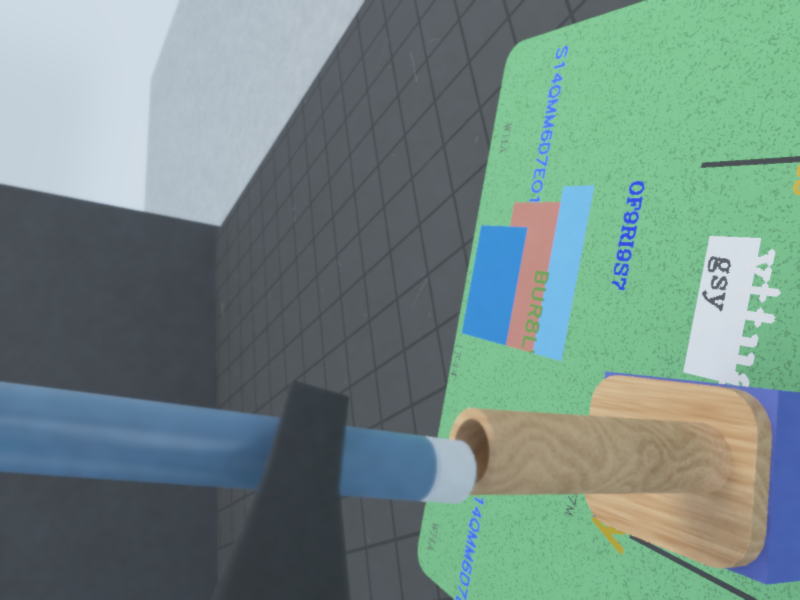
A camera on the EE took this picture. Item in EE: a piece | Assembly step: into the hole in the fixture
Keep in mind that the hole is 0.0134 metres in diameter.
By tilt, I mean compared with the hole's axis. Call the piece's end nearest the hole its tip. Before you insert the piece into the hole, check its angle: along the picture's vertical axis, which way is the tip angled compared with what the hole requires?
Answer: Down

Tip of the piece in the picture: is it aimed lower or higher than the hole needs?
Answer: lower

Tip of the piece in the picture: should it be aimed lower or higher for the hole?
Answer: higher

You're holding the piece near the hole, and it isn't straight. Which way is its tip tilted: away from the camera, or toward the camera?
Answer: away

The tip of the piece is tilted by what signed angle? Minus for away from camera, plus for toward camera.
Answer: -3°

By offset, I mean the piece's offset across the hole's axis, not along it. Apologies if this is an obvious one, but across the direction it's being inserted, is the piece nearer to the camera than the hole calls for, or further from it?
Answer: nearer

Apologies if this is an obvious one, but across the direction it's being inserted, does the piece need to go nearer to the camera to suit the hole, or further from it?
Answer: further

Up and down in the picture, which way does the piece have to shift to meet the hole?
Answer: Up

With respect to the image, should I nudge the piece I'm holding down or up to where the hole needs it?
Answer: up
